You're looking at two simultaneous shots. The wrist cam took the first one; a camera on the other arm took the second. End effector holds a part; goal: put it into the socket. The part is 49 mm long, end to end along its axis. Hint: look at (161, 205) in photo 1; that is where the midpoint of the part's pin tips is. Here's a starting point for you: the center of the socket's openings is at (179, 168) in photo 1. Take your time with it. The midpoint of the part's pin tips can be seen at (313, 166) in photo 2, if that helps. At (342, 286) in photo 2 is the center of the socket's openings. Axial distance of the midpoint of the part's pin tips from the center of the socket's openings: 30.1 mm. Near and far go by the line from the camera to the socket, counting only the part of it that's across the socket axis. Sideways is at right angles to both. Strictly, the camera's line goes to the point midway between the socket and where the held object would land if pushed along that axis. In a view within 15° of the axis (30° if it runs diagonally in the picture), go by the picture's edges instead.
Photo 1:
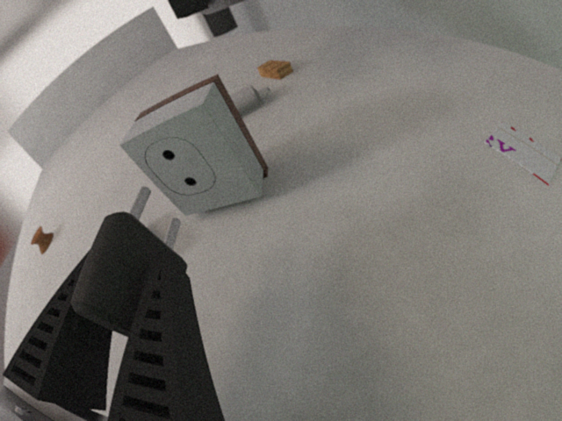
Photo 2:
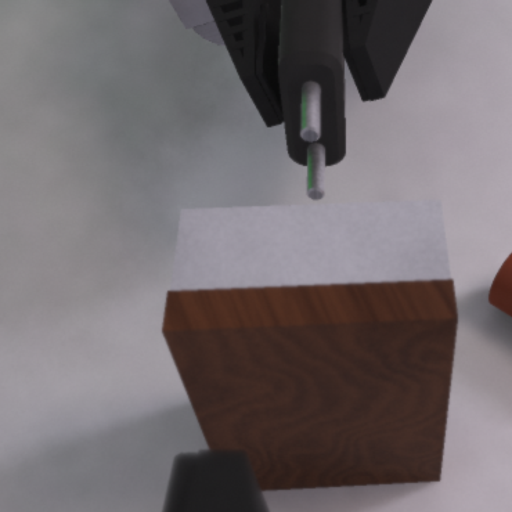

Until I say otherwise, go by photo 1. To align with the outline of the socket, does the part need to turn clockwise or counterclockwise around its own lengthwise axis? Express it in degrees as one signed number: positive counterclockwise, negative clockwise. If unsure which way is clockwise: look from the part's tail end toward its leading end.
-1.0
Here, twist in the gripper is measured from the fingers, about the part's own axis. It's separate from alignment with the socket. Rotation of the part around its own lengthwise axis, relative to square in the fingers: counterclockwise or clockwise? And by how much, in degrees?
counterclockwise, 17.3°
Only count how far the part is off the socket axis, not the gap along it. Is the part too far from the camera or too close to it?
Too close to the camera, by 9 mm.
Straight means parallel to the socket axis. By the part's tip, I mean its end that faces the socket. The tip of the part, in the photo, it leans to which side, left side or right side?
right
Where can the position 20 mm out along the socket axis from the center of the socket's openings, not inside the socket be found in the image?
(168, 200)
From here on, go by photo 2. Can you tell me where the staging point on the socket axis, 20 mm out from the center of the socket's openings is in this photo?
(340, 219)
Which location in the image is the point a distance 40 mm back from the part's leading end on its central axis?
(314, 55)
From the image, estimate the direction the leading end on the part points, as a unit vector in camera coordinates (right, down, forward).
[0.06, 0.83, -0.55]
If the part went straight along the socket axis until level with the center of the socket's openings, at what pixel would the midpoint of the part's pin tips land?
(312, 266)
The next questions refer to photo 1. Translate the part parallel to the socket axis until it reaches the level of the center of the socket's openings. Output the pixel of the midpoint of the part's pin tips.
(180, 154)
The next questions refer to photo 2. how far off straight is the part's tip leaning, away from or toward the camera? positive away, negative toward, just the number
+2.1°
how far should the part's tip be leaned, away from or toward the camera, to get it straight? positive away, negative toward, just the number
-2.1°
